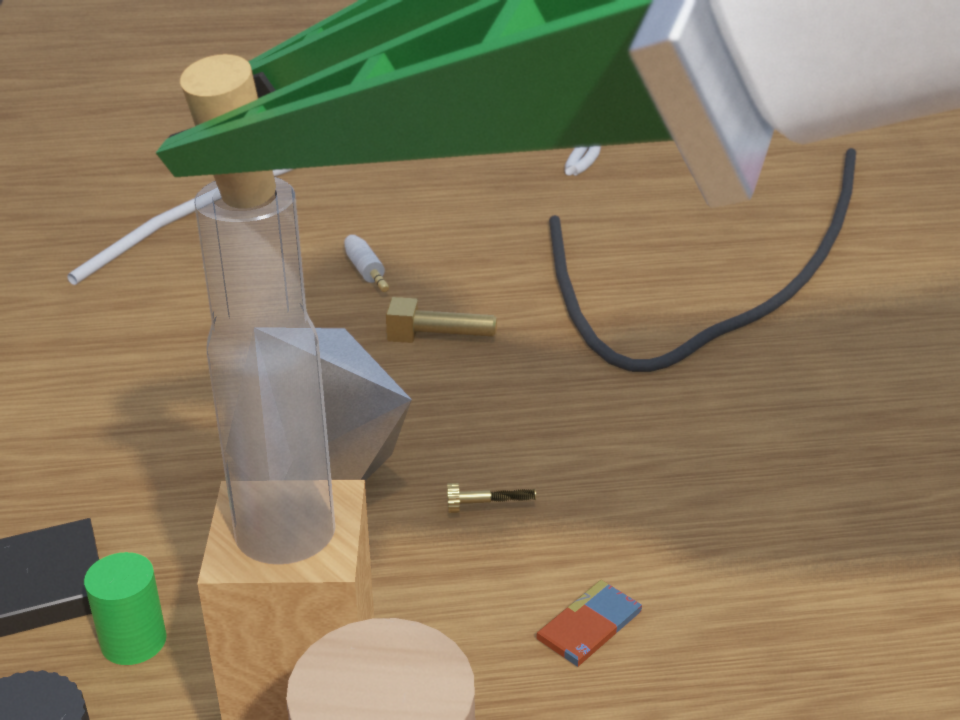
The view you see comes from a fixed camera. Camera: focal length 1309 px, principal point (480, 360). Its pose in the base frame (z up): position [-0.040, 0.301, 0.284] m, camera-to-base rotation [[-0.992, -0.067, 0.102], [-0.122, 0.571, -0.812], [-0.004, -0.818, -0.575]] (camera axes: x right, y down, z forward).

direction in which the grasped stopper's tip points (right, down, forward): [0.10, 0.68, 0.72]
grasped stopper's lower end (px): (248, 190)
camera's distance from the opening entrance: 25.7 cm
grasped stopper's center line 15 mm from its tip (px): (230, 126)

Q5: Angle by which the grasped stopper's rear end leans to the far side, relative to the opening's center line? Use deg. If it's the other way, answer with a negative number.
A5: -10

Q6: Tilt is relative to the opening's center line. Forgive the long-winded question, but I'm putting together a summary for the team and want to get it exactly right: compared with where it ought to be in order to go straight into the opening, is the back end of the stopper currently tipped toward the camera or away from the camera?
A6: Toward

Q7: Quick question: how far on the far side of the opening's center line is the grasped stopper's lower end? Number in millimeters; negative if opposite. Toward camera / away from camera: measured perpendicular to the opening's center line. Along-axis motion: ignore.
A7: -1
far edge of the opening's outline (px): (243, 181)
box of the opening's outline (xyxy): [212, 181, 276, 211]
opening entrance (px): (244, 195)

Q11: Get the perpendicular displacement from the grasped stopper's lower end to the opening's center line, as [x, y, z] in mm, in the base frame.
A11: [1.0, -0.3, 0.0]
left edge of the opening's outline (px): (212, 198)
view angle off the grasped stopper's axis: 53°
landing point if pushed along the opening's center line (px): (249, 196)

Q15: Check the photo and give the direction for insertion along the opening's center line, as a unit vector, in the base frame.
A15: [0.00, 0.00, -1.00]
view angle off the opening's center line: 63°

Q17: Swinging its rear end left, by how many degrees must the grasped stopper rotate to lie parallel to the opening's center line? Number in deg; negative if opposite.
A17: -7

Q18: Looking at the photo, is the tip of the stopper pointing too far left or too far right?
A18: It's pointing too far right.
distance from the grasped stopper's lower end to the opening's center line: 1 mm
